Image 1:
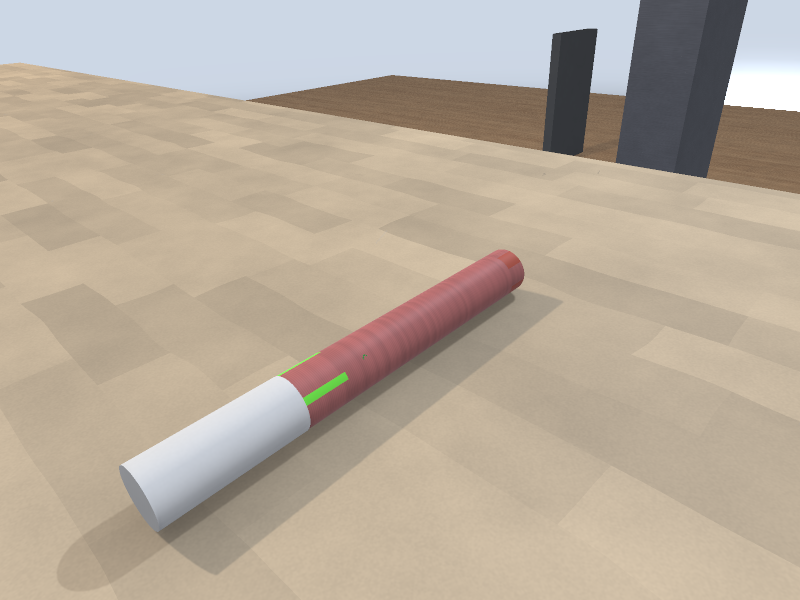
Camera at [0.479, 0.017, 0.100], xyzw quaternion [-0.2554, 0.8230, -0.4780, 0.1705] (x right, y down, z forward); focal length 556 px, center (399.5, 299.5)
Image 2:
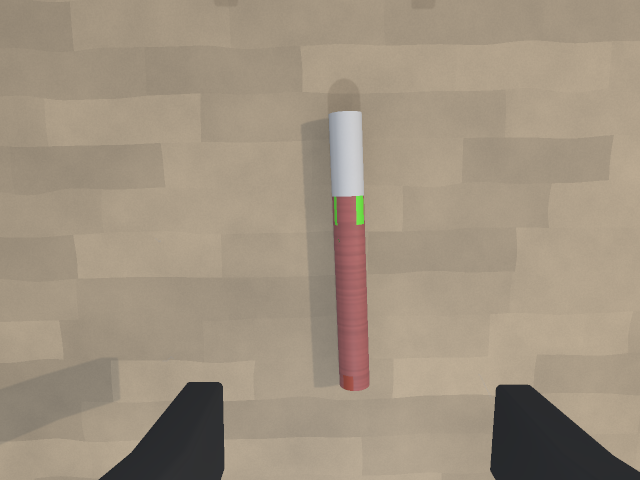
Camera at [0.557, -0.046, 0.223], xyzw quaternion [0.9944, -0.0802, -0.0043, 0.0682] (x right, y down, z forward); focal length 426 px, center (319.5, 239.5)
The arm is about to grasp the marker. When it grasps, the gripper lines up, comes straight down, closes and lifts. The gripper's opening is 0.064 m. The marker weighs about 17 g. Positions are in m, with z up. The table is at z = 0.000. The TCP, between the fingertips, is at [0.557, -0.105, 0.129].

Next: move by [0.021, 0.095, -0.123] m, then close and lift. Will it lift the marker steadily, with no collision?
Yes.

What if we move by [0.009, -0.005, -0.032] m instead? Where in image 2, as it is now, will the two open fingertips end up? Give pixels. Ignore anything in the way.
[278, 380] and [483, 382]

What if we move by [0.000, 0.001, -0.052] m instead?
[254, 341] and [433, 343]
